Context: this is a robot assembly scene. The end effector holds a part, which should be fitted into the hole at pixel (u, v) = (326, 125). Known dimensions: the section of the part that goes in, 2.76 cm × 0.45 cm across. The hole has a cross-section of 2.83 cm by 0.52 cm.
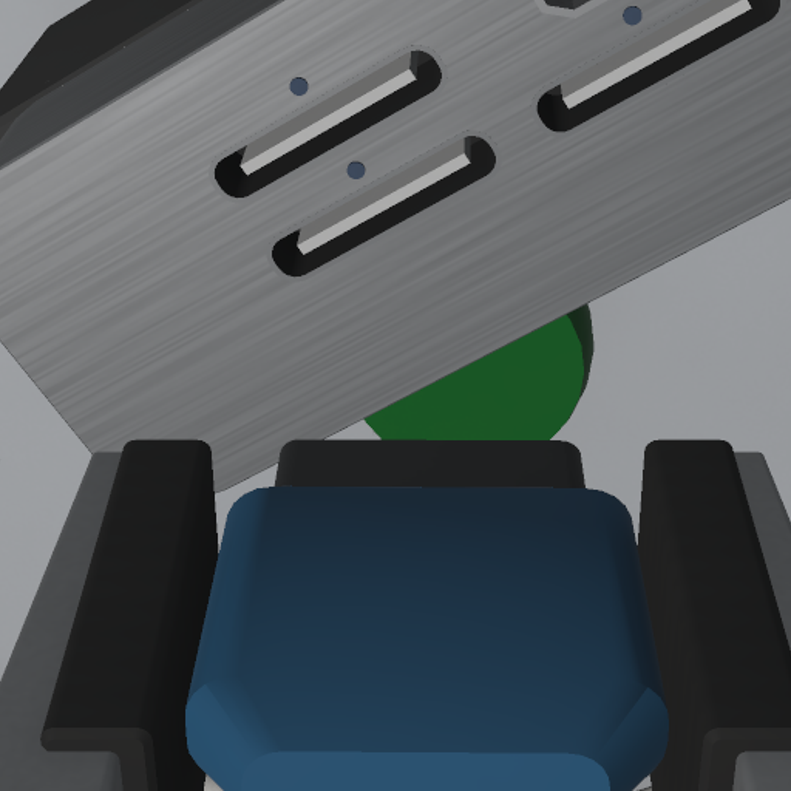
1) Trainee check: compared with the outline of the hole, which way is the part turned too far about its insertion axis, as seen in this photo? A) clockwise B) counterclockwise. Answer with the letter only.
A

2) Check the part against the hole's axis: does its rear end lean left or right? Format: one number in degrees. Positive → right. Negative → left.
1

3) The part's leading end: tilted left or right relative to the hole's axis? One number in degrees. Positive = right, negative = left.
-1

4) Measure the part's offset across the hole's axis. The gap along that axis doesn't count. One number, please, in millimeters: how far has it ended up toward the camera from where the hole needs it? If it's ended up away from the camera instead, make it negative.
-15.9 mm

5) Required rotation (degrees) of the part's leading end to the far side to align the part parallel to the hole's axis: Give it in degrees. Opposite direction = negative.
-1

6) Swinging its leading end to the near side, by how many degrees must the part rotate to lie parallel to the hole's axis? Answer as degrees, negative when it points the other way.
1
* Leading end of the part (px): x=430, y=459
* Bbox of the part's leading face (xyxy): [280, 437, 579, 481]
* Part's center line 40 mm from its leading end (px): x=425, y=775
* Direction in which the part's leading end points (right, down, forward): [0.01, -0.39, 0.92]
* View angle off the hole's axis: 22°
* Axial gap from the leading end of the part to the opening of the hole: 38.4 mm
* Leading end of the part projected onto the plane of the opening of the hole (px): x=438, y=270
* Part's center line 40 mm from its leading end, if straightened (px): x=415, y=782
